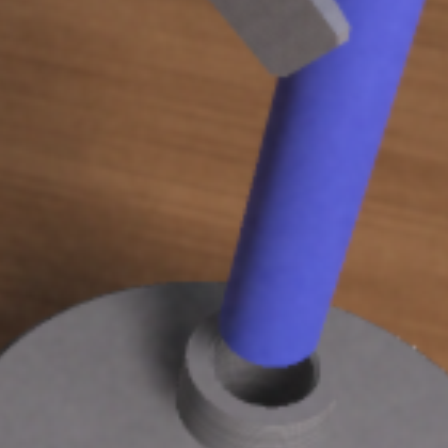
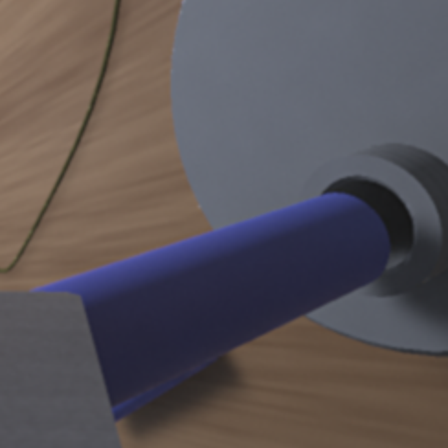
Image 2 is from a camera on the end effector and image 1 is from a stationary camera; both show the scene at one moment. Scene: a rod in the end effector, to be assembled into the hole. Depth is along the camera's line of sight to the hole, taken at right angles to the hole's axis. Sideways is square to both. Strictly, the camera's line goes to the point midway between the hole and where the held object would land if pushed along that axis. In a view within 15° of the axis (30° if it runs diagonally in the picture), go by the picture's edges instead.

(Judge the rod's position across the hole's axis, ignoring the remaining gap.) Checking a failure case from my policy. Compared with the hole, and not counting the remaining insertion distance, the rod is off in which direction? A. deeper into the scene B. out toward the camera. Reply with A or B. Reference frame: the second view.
B

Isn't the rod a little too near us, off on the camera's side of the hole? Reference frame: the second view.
Yes

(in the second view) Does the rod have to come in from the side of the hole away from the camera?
No

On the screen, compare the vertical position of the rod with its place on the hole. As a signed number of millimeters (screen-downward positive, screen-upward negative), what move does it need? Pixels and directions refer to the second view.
-0.6 mm

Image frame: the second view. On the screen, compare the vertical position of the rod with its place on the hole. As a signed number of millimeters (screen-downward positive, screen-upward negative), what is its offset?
+0.6 mm

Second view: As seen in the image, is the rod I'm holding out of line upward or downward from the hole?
downward
